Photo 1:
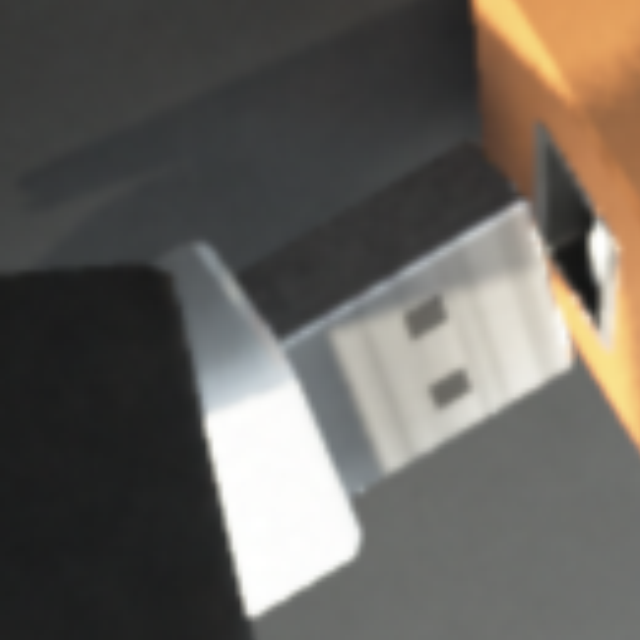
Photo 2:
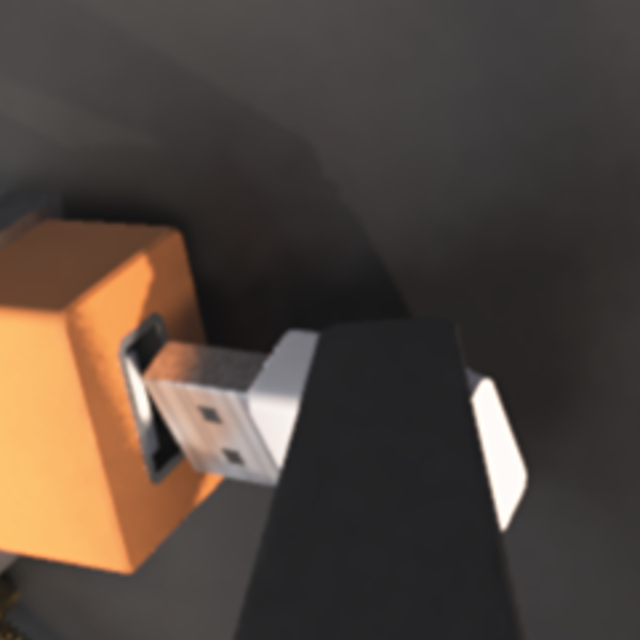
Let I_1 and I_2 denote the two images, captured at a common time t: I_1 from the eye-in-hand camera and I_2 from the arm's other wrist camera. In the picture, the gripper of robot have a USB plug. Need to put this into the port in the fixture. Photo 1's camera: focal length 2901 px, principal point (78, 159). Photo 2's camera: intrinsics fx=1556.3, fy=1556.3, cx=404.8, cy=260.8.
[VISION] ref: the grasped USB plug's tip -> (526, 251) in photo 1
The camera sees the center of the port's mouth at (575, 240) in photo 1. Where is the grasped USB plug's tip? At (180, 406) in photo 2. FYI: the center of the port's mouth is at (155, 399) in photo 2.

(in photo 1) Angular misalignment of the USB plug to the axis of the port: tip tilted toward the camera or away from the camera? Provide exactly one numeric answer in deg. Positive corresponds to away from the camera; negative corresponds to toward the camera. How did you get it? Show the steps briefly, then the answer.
If it were straight, the USB plug would be seen about 80° from end-on
It's seen about 79° from end-on
Its back end leans 80 - 79 = 1° toward the camera, so its tip points away from the camera
=> 1

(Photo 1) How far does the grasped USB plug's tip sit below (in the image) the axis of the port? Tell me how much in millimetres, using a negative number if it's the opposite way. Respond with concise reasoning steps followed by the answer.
Tip at (526, 251), port at (575, 240)
Gap along the axis ≈ 2.2 mm
Pushed straight in, it lands at (571, 228)
Its miss has a component of 12.1 px up in the image
Scale that way ≈ 23.52 px/mm
Offset = 12.1 / 23.52 = 0.5 mm
=> -0.5

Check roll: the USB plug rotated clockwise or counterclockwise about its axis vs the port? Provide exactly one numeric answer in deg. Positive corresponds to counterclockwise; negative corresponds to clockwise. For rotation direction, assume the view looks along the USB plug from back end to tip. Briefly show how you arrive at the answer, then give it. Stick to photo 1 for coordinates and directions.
Across its tip, its midline runs from (499, 218) to (553, 285)
Matched to the port, that would run from (497, 210) to (555, 293)
So it's rolled about 18° counterclockwise
=> 18

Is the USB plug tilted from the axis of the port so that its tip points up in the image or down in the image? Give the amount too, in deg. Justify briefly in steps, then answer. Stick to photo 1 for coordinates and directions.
Tip at (526, 251)
10 mm back along its center line: (325, 369)
If it were straight, that would be at (318, 358)
The difference has a component of 13.2 px down in the image
At about 23.72 px/mm, that's 13.2 / 23.72 = 0.6 mm
Its back end leans asin(0.6 / 10) = 3° that way, so its tip points up in the image
=> Up, 3 degrees

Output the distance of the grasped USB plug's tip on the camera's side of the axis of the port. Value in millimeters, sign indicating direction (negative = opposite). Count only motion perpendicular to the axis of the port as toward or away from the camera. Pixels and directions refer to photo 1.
0.5

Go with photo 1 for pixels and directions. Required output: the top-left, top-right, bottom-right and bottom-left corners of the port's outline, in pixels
(546, 136), (606, 231), (601, 336), (547, 247)

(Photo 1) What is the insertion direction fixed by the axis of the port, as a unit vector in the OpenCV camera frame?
[0.89, -0.45, 0.05]

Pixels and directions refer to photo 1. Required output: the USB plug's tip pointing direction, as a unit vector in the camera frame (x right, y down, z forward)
[0.86, -0.50, 0.08]

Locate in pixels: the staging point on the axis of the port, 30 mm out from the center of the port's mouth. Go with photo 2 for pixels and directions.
(476, 438)

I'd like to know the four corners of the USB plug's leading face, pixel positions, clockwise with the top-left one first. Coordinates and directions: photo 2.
(167, 338), (219, 433), (194, 472), (139, 378)

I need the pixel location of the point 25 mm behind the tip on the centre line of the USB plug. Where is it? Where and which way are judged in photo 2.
(438, 449)

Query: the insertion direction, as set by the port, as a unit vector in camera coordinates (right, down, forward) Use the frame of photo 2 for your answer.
[-0.89, -0.06, 0.45]

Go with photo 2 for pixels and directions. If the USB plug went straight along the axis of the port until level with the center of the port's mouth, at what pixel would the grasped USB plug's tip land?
(159, 404)

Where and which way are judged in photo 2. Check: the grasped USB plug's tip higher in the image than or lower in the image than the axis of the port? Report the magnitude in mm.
Lower, 0.4 mm
